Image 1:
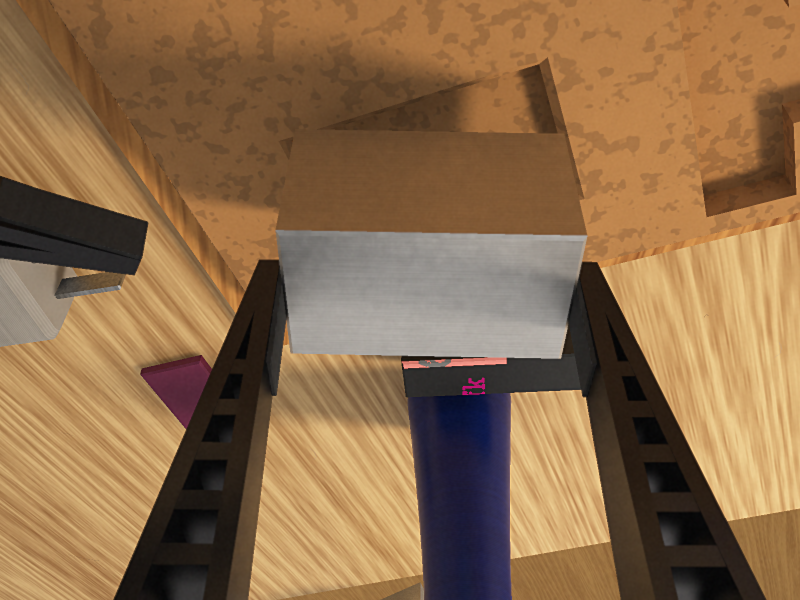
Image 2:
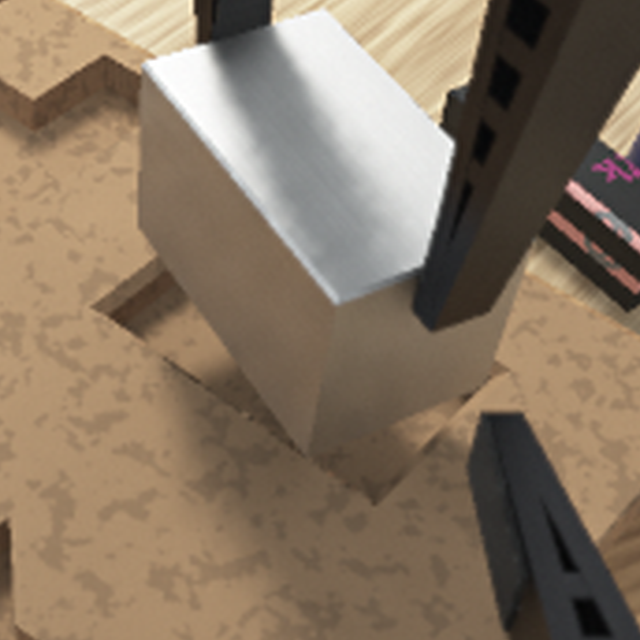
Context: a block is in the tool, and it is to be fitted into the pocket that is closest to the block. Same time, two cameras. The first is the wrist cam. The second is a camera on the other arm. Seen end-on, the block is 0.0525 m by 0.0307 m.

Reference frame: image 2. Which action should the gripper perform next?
Roll the block 21° counterclockwise, as seen from its back end. Move the block 2 mm farther from the camera. Then guide it straight in.
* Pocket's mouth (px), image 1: (435, 170)
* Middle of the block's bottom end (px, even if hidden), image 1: (427, 193)
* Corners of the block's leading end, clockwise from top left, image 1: (299, 130), (560, 134), (540, 249), (309, 245)
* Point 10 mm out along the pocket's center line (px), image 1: (436, 198)
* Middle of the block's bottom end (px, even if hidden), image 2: (303, 305)
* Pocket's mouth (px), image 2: (297, 338)
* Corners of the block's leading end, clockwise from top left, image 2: (142, 230), (299, 177), (478, 387), (307, 457)
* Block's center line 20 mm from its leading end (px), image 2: (319, 207)
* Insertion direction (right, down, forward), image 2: [-0.02, 0.60, 0.80]
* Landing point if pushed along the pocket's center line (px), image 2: (295, 349)
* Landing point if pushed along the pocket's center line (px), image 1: (426, 164)
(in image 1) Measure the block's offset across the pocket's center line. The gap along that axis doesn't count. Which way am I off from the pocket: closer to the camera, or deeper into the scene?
Closer to the camera.
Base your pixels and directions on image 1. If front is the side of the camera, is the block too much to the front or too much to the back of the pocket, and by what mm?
Too much to the front, 2 mm.
